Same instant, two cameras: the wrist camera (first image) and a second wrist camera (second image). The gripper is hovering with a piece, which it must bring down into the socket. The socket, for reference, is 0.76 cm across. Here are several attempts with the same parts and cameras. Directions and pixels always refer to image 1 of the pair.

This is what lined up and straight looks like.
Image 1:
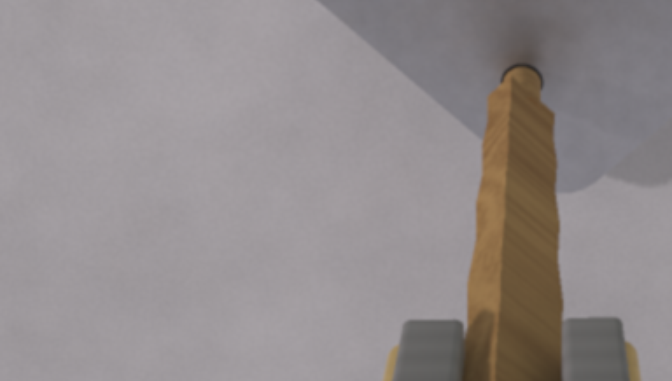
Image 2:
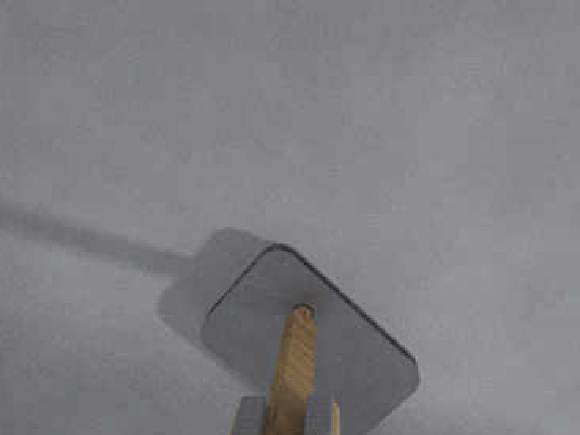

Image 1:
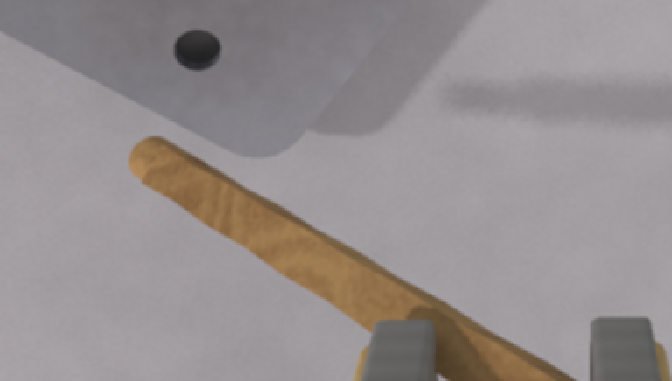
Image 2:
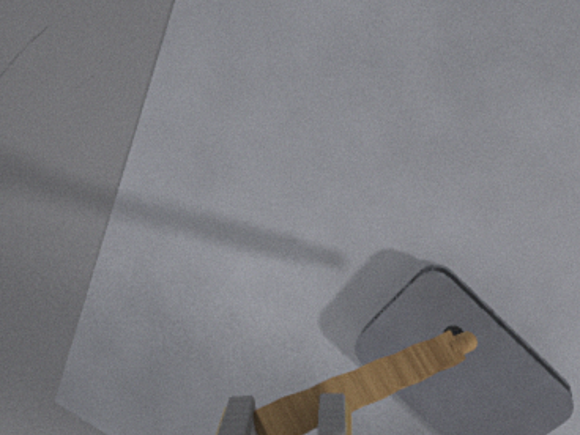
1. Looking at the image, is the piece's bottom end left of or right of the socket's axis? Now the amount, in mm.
4.6 mm left
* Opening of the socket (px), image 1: (197, 50)
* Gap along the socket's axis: 20.6 mm

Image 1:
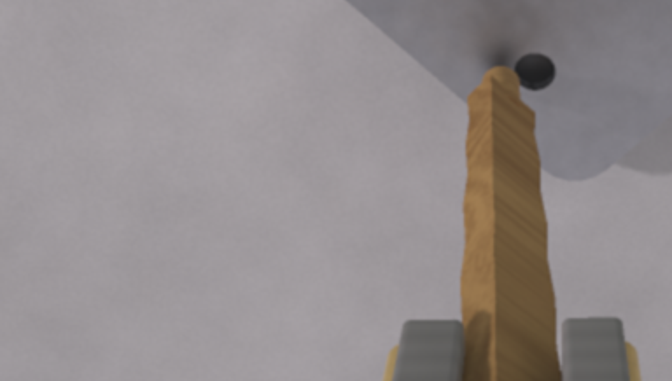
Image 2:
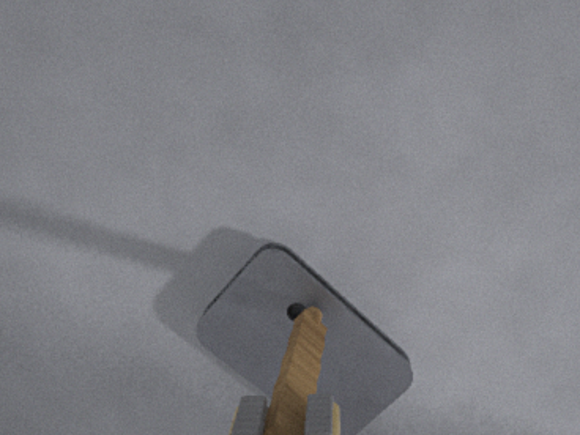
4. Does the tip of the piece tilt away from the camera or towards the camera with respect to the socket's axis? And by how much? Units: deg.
0°
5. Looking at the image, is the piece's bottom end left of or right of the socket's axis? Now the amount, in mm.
6.1 mm left
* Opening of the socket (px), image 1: (534, 71)
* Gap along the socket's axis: 3.6 mm

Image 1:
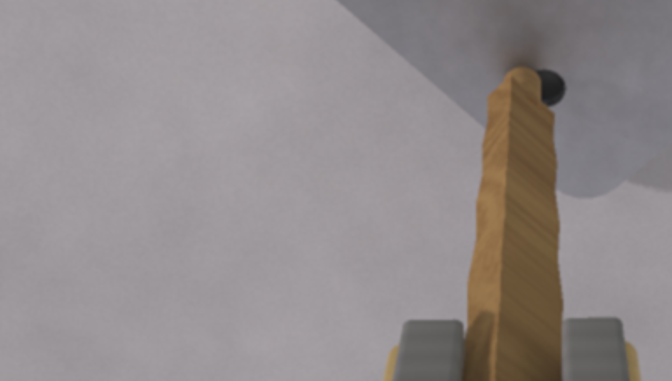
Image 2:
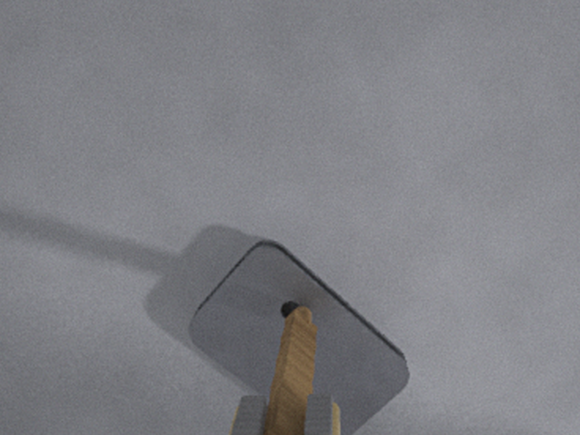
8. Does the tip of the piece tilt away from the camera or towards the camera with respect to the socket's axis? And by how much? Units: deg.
0°
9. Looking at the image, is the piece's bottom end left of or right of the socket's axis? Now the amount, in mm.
4.1 mm left
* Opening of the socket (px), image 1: (544, 88)
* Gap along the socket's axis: 0.6 mm
